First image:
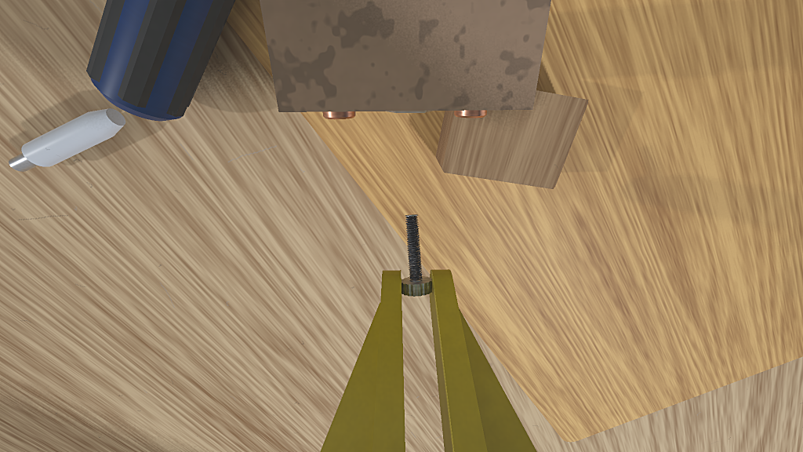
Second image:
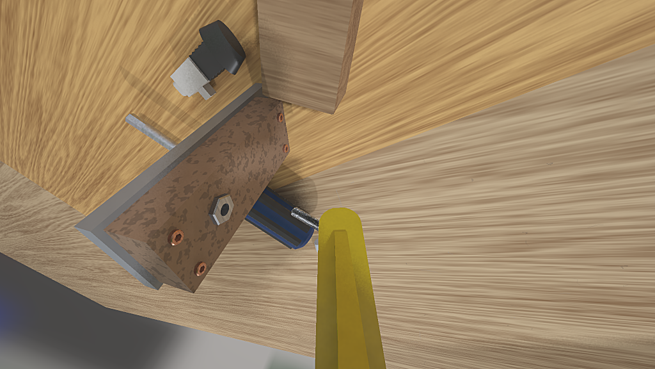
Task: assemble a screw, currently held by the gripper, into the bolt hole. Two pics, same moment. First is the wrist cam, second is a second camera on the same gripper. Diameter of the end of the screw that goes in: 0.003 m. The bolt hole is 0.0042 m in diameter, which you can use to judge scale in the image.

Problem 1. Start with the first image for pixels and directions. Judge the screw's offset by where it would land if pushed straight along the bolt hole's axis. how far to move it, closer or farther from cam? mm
closer, 4.8 mm
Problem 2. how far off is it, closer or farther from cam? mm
farther, 4.8 mm
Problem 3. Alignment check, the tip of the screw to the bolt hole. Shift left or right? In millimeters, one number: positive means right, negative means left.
-0.5
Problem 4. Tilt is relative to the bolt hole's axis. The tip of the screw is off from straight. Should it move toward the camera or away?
toward
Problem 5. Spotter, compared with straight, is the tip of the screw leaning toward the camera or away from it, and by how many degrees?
Away from the camera, 21°
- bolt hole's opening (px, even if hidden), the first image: (409, 110)
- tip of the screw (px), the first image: (411, 214)
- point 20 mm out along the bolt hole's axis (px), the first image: (409, 215)
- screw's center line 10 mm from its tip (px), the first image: (414, 259)
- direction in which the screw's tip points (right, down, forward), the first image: [-0.07, -0.99, -0.07]
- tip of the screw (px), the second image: (294, 211)
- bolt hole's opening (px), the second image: (224, 209)
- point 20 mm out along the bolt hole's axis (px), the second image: (282, 223)
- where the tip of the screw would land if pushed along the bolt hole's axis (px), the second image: (232, 197)
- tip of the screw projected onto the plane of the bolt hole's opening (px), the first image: (412, 108)
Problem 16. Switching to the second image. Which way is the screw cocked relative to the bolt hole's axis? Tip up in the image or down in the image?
up
